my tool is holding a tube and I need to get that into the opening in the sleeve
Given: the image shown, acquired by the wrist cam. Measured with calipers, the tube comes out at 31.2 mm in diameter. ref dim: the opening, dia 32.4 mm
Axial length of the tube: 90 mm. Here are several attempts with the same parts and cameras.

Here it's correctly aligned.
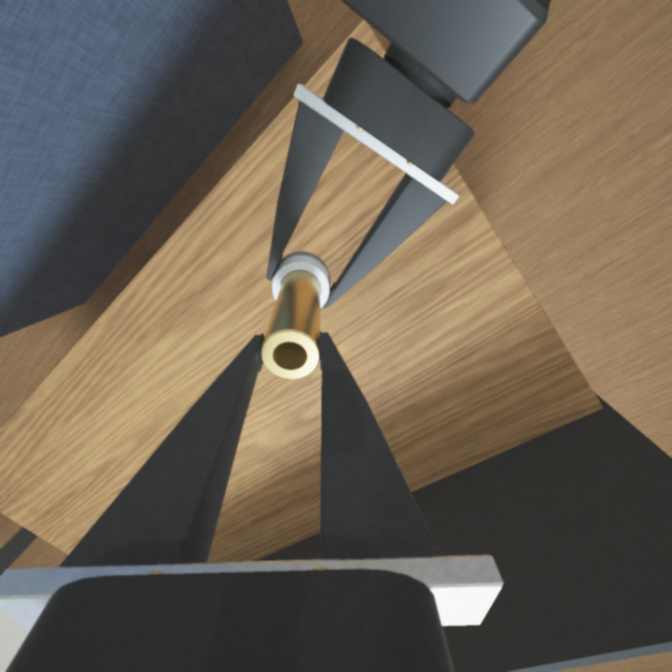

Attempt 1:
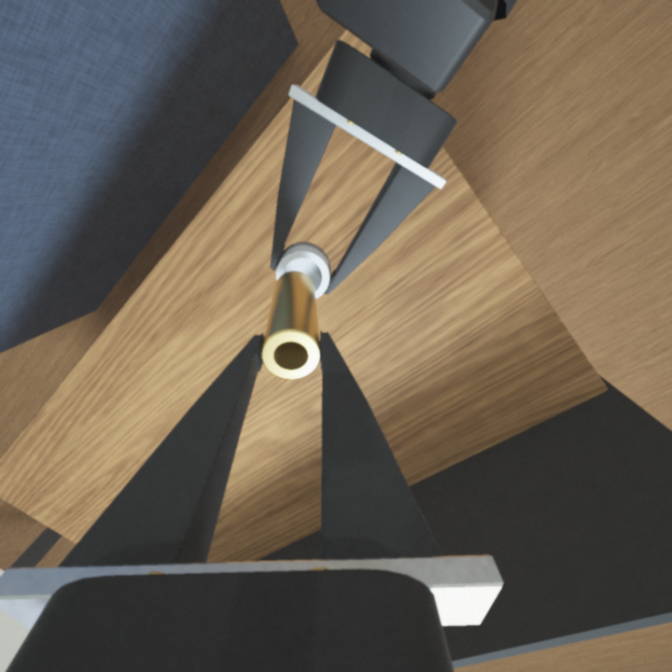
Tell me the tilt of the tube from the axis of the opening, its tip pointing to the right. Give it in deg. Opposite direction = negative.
-3.1
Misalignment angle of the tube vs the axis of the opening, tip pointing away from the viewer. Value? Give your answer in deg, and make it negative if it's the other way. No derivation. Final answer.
+0.8
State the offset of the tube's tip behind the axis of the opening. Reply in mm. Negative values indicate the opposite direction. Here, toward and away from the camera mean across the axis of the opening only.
+4
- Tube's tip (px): [294, 290]
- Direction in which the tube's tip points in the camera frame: [-0.06, -0.51, 0.86]
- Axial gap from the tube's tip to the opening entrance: 20 mm

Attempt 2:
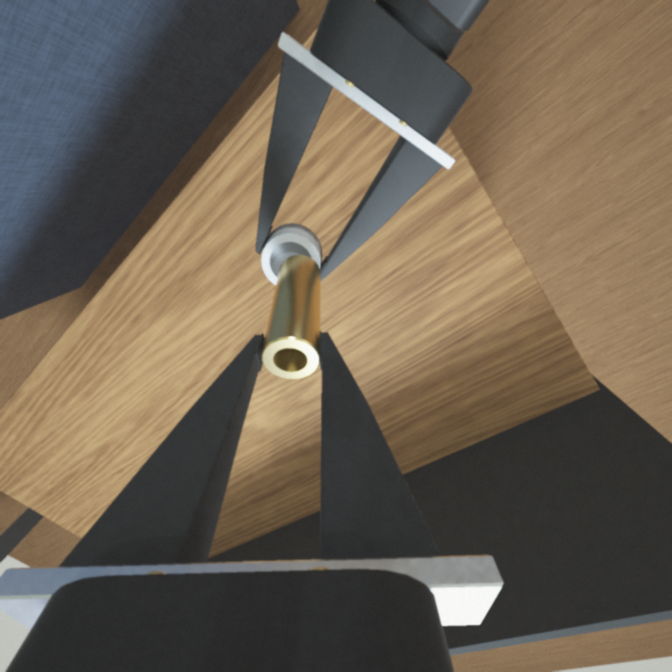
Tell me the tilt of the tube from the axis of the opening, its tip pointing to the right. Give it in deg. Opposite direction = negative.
-1.8
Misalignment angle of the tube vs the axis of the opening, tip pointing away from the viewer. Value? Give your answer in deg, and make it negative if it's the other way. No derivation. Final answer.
-7.3
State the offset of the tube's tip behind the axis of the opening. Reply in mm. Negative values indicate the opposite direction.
+5
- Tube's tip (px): [299, 274]
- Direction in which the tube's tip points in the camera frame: [-0.01, -0.66, 0.75]
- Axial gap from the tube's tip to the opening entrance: 4 mm

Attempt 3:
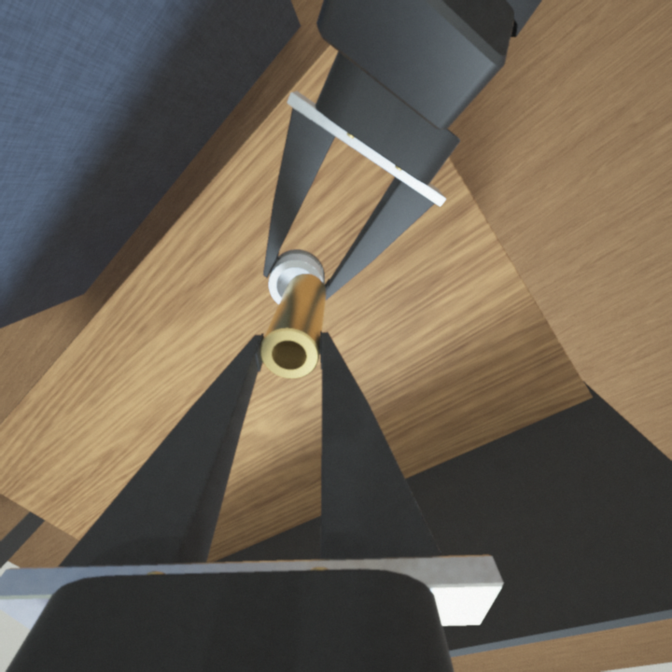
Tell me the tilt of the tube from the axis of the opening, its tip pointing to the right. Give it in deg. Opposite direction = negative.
+3.7
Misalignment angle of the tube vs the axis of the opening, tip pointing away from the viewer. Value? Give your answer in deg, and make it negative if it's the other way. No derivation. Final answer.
+3.3
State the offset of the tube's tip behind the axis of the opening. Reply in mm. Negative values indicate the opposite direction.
-2
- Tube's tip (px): [306, 292]
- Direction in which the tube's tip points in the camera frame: [0.04, -0.49, 0.87]
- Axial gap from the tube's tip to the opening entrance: 12 mm

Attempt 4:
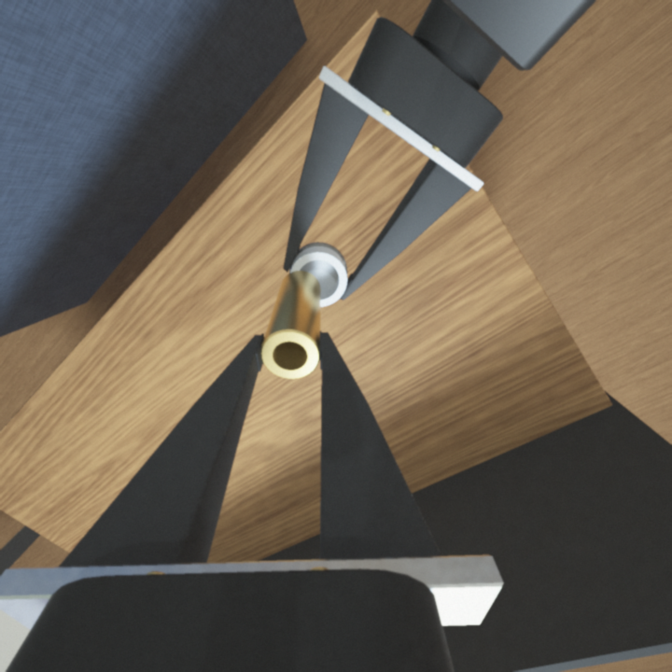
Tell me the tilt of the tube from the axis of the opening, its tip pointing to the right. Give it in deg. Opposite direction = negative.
0.0
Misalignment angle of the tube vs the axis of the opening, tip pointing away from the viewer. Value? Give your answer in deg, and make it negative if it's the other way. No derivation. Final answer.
0.0
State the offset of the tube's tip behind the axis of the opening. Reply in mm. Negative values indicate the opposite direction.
+9
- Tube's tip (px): [300, 290]
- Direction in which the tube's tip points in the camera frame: [-0.01, -0.51, 0.86]
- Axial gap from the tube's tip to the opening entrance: 0 mm

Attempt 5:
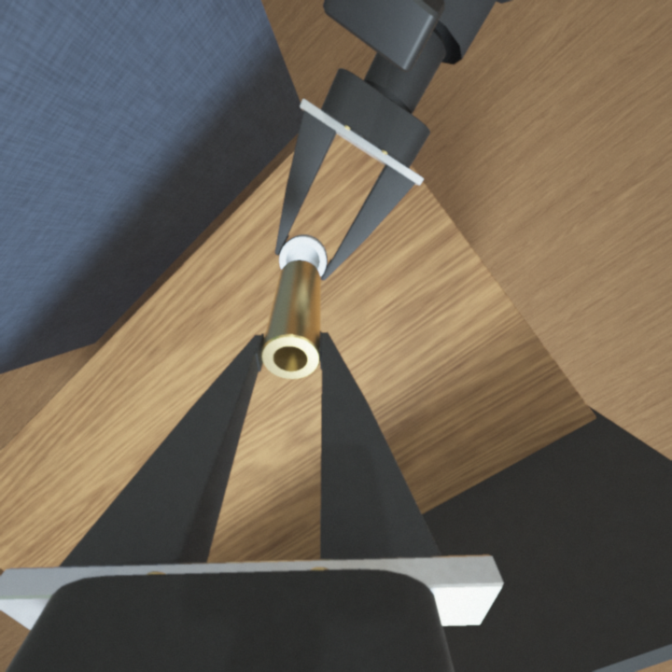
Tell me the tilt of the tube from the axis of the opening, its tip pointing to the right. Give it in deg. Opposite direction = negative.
-0.4
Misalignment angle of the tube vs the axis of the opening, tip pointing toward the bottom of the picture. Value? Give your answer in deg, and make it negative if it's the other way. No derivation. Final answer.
-17.3
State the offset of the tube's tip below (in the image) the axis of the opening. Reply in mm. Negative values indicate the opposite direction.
+5
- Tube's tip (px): [300, 278]
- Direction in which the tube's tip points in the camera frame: [-0.01, -0.62, 0.79]
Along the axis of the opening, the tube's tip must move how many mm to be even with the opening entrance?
Can't tell exactly from nearly end-on: about 45 to 76 mm. A look from the side would settle it.

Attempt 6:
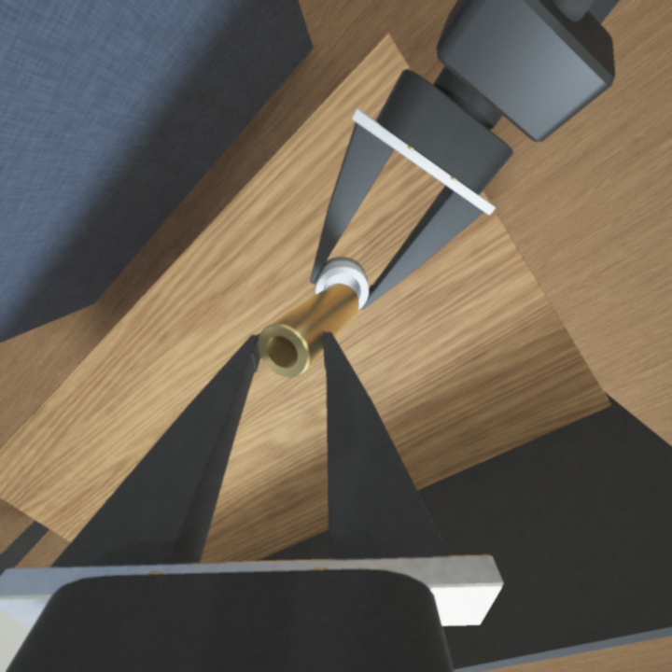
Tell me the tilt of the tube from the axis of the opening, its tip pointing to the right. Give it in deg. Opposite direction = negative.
+21.4
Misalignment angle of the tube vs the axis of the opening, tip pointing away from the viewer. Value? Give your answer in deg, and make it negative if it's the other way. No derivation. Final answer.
+10.1
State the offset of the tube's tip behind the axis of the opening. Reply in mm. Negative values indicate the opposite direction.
-1
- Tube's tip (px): [340, 302]
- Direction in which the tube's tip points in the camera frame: [0.38, -0.38, 0.84]
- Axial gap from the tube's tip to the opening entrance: 23 mm

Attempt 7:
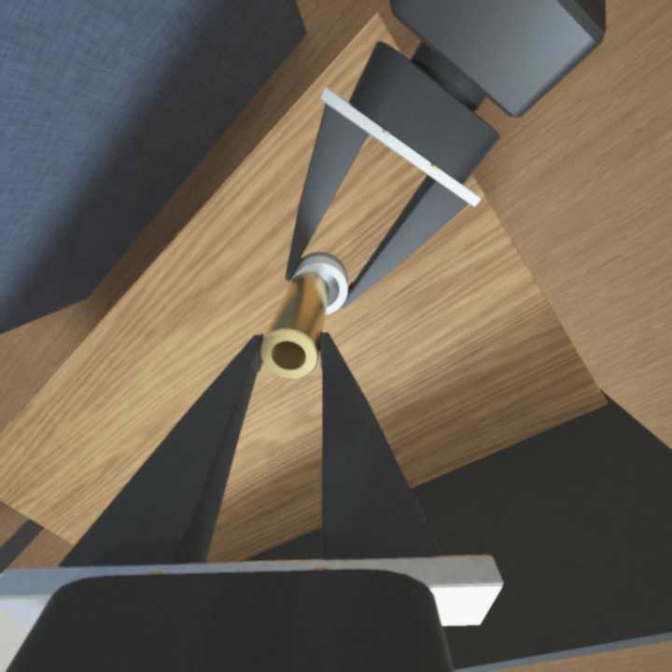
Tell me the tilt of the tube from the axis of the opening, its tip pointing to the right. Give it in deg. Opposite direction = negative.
+4.9
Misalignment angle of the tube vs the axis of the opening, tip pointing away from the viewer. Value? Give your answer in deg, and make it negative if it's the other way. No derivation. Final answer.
+1.6
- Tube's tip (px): [309, 291]
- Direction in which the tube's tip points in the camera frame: [0.08, -0.50, 0.86]
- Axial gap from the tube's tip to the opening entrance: 2 mm
